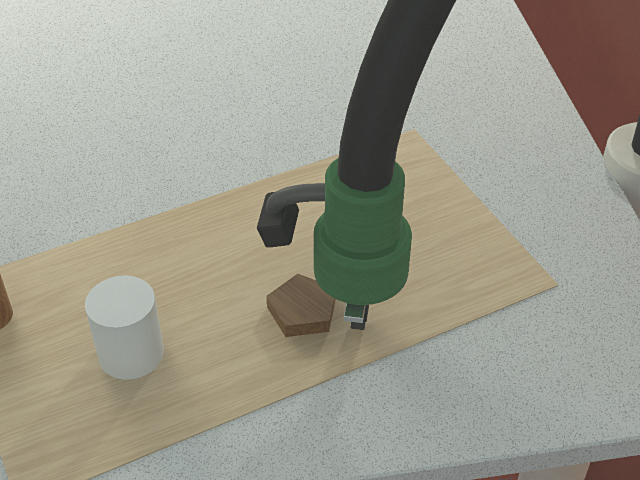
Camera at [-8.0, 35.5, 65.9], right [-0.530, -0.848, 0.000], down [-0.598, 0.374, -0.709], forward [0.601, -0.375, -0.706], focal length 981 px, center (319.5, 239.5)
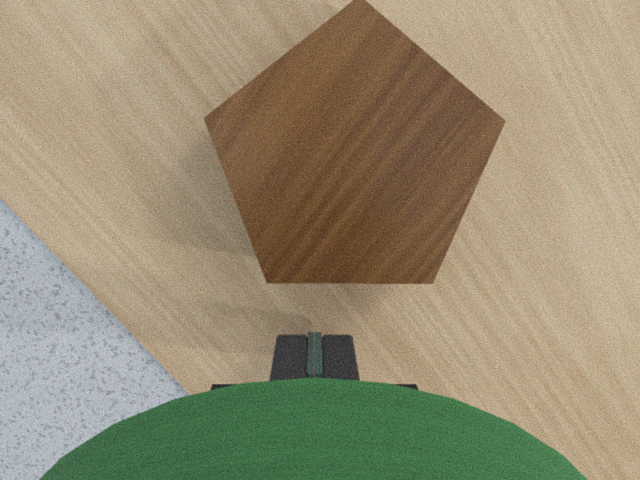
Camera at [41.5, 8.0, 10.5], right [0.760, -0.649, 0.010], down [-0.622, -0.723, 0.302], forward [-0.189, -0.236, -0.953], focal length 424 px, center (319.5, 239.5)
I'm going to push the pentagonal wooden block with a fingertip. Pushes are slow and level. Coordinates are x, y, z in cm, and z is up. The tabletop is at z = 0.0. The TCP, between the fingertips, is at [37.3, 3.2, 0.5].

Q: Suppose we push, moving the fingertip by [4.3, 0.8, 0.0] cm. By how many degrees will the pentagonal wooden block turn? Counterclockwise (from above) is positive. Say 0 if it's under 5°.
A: 23

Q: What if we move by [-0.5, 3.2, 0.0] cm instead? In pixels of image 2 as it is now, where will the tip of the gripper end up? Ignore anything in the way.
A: [216, 279]

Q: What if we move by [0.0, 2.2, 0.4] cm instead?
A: [257, 301]

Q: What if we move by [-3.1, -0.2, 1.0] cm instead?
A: [230, 440]
